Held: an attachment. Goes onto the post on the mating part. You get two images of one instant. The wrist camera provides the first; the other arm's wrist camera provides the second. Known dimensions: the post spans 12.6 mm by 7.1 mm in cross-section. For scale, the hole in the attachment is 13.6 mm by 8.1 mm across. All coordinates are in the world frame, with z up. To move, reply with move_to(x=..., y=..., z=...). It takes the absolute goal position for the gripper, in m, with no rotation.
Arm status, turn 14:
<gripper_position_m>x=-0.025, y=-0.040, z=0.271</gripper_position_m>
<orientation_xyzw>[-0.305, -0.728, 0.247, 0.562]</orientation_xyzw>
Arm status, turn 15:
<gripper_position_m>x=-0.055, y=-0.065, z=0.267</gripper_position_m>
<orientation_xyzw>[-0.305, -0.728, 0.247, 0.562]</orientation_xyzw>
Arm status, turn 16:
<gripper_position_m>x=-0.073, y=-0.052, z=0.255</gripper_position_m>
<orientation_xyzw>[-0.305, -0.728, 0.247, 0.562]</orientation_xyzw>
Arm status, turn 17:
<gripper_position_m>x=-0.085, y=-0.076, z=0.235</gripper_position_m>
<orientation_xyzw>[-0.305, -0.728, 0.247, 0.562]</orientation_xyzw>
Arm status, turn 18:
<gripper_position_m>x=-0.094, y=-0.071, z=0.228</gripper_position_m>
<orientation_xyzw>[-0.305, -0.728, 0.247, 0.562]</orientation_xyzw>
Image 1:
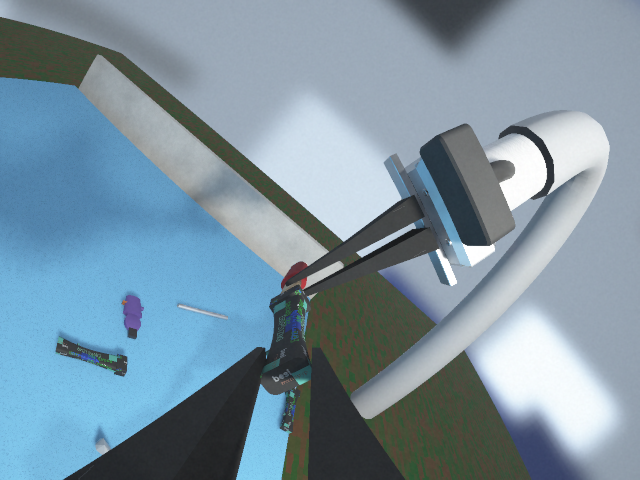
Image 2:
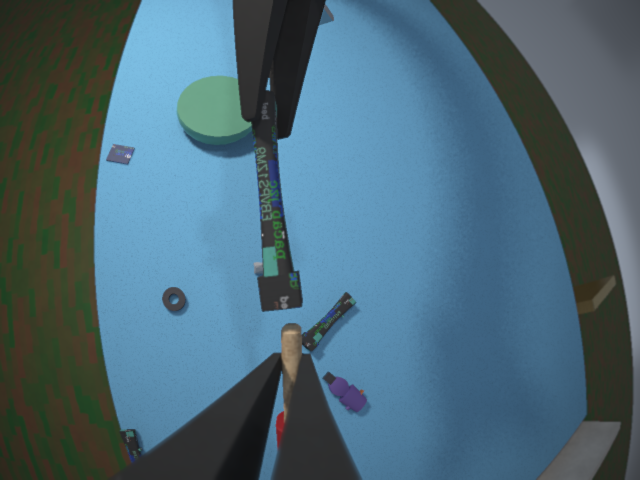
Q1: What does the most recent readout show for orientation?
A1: [-0.305, -0.728, 0.247, 0.562]
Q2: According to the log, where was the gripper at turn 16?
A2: x=-0.073, y=-0.052, z=0.255
